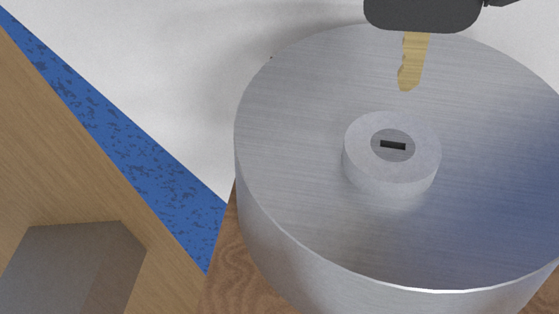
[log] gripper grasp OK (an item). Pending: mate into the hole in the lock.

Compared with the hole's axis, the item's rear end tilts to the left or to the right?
left

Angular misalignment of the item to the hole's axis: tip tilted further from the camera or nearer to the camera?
further

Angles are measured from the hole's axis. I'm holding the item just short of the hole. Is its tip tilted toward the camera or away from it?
Away from the camera.

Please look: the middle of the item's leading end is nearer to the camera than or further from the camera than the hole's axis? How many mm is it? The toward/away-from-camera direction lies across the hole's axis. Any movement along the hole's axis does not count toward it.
further, 8.6 mm

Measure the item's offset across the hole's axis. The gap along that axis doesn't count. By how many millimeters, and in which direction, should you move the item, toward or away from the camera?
8.6 mm toward the camera

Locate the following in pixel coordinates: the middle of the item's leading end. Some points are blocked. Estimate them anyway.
[404, 88]

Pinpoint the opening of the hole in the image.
[392, 145]

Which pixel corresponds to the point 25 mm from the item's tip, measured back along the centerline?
[419, 14]

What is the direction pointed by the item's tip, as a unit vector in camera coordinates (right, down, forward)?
[0.02, 0.64, 0.77]

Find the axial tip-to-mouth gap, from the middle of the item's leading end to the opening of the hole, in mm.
14.5 mm

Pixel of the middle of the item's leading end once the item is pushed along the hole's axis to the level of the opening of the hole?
[394, 124]

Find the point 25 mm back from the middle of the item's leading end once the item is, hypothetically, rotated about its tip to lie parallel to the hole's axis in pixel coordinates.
[423, 13]

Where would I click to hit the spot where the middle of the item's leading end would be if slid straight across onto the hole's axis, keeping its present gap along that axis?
[402, 109]
